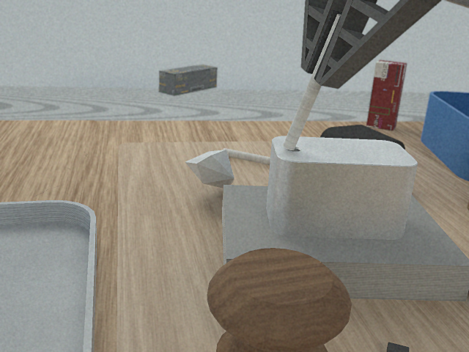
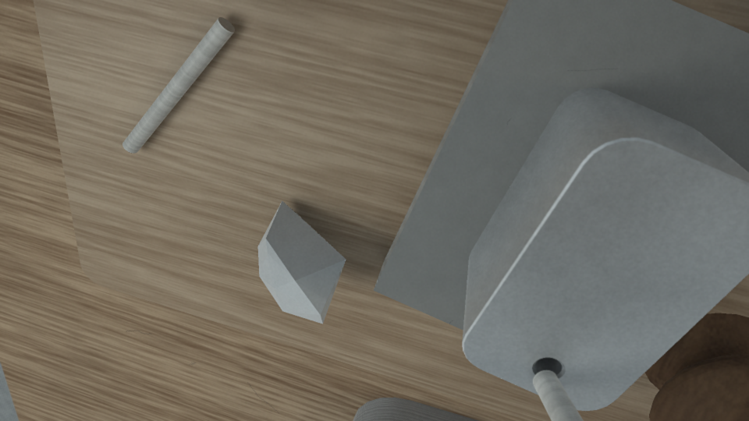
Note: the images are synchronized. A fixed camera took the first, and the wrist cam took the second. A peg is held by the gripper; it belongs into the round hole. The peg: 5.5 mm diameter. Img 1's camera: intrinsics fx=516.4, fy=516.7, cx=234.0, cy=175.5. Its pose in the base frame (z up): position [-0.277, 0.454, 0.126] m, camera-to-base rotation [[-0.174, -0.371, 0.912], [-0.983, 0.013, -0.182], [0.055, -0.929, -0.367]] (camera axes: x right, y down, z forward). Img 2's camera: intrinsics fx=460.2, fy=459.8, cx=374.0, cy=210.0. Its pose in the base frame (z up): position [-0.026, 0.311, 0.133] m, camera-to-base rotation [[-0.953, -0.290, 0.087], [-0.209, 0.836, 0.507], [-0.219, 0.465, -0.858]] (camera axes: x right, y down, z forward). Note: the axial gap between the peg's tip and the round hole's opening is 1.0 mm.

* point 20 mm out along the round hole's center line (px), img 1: (298, 105)

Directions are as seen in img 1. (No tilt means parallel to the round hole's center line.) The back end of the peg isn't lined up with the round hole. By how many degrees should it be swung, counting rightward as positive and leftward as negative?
-16°

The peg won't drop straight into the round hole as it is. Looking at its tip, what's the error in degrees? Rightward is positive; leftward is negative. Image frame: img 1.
-16°
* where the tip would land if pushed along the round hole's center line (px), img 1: (288, 149)
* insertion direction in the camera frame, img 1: [-0.06, 0.93, 0.37]

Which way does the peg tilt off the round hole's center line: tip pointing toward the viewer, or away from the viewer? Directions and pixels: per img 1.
away

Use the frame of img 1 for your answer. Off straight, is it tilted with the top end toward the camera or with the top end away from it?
Top toward
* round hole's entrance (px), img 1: (294, 149)
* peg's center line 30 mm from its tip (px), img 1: (314, 86)

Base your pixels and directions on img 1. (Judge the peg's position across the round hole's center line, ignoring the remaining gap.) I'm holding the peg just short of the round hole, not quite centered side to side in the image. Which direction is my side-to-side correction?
Rightward.

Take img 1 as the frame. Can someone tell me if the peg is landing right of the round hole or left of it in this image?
It's landing left of it.
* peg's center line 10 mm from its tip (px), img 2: (562, 412)
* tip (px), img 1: (288, 147)
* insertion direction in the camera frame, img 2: [0.22, -0.46, 0.86]
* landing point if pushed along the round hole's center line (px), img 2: (544, 377)
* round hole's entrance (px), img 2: (548, 369)
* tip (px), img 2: (545, 380)

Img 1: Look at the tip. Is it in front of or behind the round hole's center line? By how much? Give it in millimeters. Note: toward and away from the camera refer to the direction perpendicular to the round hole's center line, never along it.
in front, 1.0 mm

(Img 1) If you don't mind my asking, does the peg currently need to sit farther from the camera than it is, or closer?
farther
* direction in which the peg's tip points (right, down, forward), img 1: [-0.31, 0.83, 0.47]

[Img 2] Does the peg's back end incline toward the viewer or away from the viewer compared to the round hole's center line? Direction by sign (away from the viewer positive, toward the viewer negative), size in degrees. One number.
-7

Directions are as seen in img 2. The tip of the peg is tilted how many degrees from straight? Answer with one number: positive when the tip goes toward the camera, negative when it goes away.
-7°

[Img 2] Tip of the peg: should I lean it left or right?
Right.

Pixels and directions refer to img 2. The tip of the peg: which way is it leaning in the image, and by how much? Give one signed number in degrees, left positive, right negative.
15°
